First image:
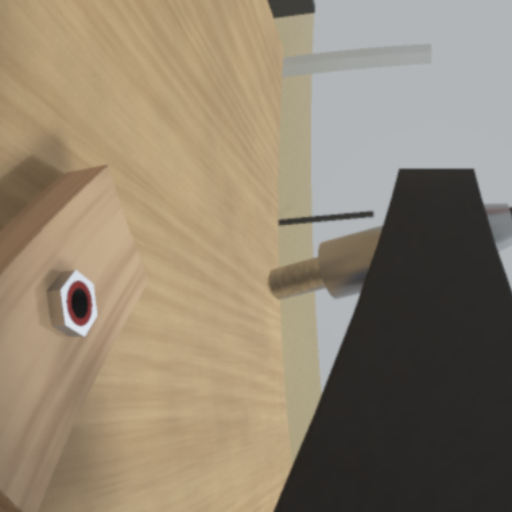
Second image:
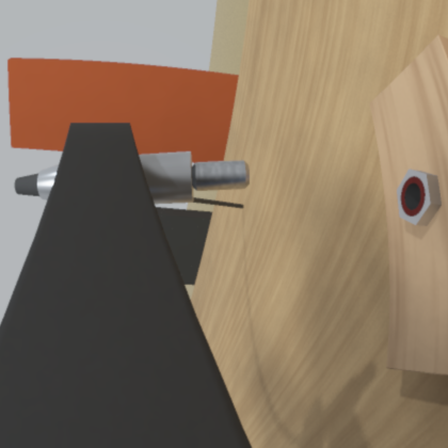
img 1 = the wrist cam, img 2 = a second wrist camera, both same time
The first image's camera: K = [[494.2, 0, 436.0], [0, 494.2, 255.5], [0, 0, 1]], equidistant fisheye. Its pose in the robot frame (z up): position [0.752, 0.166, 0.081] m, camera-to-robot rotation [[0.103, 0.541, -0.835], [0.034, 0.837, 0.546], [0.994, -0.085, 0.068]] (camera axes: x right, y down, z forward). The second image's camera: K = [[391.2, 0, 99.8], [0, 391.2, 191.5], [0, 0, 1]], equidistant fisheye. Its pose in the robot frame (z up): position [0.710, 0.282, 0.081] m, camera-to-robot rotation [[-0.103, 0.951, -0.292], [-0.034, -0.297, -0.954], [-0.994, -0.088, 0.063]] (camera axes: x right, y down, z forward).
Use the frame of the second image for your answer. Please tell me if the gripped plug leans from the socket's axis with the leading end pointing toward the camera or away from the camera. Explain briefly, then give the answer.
If it were straight, the gripped plug would be seen about 72° from end-on
It's seen about 84° from end-on
Its back end leans 84 - 72 = 12° away from the camera, so its leading end points toward the camera
So: Toward
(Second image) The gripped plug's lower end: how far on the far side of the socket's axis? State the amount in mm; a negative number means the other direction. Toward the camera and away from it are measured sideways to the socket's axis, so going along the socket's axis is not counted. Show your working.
The second image: leading end at (248, 174), socket at (412, 196)
The first image: leading end at (272, 285), socket at (79, 303)
Let g be the gap along the axis, d the offset away from the second image's camera, and s the offset downward in the second image
s ≈ -0.6 mm
In the second image it looks 31.2 mm out along the axis: 0.74 g + 0.67 d = 31.2
In the first image it looks -0.6 mm across the axis (down is positive): -0.97 d + 0.24 s = -0.6
Solving: g = 41.7 mm, d = 0.5 mm
So: 0.5
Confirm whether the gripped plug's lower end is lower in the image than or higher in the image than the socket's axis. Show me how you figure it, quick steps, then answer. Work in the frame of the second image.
Leading end at (248, 174), socket at (412, 196)
Gap along the axis ≈ 41.6 mm
Pushed straight in, it lands at (411, 193)
Its miss has a component of 2.8 px up in the image
Scale that way ≈ 4.49 px/mm
Offset = 2.8 / 4.49 = 0.6 mm
So: Higher
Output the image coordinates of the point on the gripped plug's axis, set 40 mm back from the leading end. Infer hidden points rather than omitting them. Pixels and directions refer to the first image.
(502, 225)
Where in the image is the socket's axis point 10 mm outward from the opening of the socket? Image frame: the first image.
(119, 300)
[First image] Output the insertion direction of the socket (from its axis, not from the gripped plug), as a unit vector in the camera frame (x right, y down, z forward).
[-0.99, 0.08, -0.07]
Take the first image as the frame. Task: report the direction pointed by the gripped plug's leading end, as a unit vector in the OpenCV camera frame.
[-0.96, 0.25, 0.12]
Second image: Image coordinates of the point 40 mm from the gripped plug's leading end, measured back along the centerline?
(51, 184)
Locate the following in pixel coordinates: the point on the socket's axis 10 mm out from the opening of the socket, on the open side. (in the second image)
(380, 192)
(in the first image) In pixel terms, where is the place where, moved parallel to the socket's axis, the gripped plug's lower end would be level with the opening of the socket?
(80, 300)
